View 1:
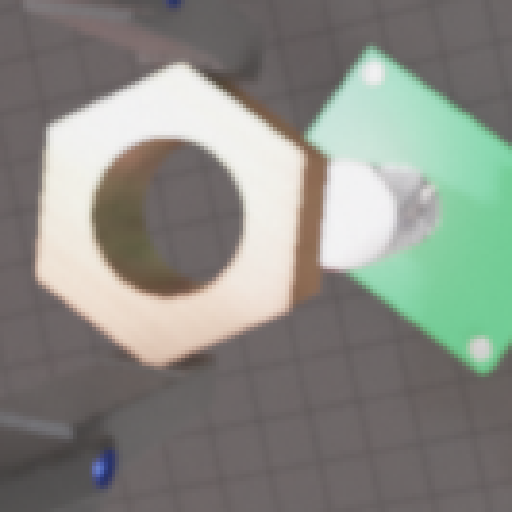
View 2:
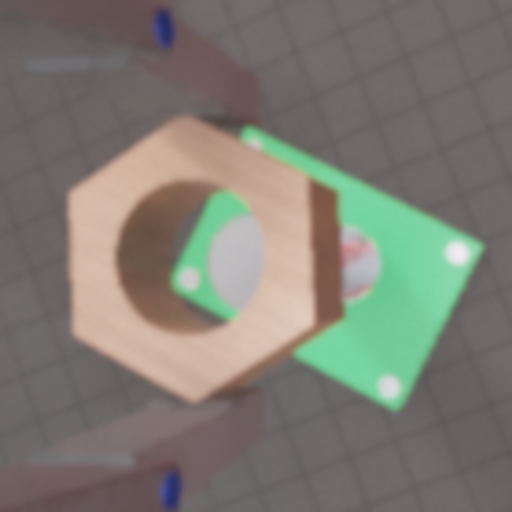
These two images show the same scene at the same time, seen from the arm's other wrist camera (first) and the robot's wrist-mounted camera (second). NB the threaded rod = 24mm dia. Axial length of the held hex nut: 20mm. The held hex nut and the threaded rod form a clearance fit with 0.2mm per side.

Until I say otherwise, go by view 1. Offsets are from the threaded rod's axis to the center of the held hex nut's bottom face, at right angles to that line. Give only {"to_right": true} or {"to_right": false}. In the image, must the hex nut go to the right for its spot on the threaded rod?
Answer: {"to_right": true}

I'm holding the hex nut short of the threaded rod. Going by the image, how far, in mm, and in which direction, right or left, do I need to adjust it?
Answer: 12.0 mm, right

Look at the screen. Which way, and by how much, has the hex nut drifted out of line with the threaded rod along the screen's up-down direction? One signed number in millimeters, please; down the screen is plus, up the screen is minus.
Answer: -1.6 mm
